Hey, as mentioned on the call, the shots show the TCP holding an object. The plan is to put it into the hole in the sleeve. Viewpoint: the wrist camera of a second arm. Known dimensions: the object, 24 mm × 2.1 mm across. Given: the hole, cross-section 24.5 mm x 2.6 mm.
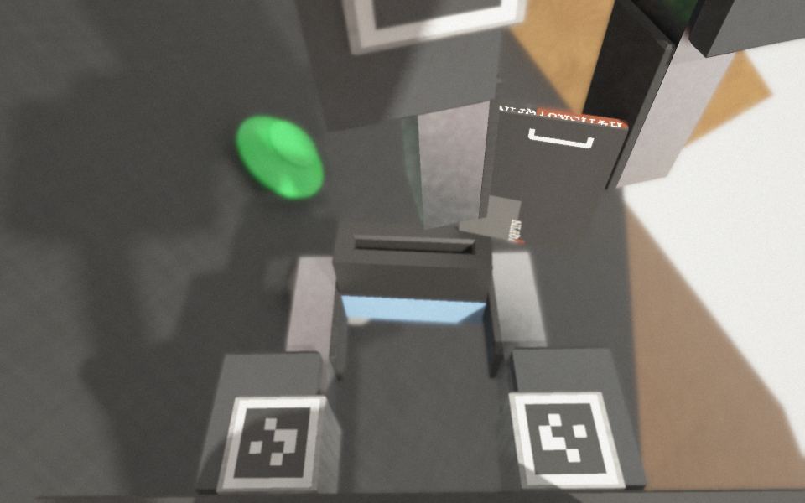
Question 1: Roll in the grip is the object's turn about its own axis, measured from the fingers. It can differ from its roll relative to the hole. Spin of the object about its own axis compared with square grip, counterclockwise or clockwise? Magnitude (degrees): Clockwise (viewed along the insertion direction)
30° clockwise

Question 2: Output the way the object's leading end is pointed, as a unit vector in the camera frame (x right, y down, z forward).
[0.07, 0.57, 0.82]

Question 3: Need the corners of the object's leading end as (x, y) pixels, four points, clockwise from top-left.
[461, 223], [578, 246], [577, 255], [459, 230]

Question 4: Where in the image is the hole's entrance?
[413, 244]

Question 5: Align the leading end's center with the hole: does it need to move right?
no

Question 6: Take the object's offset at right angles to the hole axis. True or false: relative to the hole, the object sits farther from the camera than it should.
True

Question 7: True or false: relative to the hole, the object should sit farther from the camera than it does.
False

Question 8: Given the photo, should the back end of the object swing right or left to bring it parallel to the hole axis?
right

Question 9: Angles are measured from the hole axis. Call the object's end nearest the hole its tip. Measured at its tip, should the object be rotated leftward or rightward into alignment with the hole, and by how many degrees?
Leftward, 2°

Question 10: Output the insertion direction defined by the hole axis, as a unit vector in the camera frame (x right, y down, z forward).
[0.03, 0.58, 0.81]

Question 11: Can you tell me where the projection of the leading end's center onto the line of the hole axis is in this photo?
[413, 242]

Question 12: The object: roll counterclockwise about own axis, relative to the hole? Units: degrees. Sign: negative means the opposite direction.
-13

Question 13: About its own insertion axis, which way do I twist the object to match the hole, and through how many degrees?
Counterclockwise, through 13 degrees.

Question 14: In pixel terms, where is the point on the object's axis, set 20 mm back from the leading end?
[532, 169]

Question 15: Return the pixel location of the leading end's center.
[517, 238]
